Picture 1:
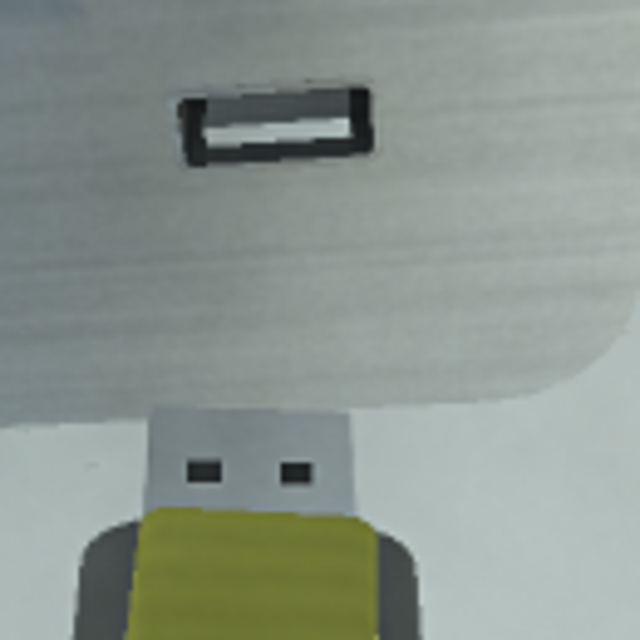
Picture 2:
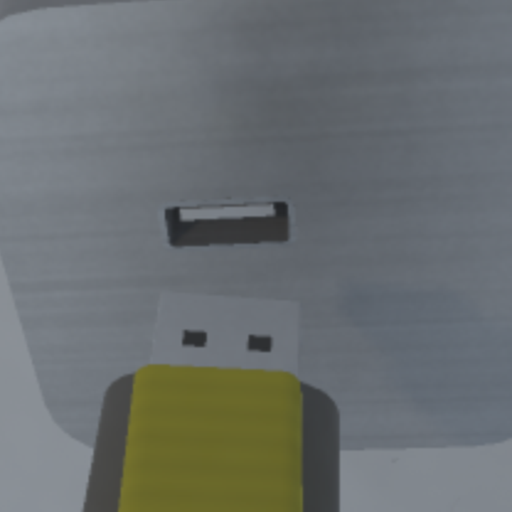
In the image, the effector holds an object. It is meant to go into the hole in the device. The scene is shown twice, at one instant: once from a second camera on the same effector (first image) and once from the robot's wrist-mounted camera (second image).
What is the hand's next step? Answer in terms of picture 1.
Turn the object 8 deg counterclockwise, as seen from its rear end. Shift the object 0.8 mm right and 7.3 mm toward the camera. Then guide it straight in.
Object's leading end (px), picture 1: [249, 434]
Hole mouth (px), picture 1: [276, 127]
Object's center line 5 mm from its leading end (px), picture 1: [249, 492]
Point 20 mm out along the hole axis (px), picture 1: [268, 319]
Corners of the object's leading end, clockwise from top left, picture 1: [149, 403], [352, 409], [346, 465], [150, 459]
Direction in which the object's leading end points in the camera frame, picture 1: [0.01, -0.76, 0.65]
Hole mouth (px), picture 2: [227, 224]
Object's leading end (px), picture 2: [230, 314]
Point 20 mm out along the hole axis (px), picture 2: [219, 361]
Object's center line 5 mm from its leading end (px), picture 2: [226, 355]
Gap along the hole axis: 21.7 mm
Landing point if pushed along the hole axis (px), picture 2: [238, 164]
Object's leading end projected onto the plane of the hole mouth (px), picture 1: [260, 221]
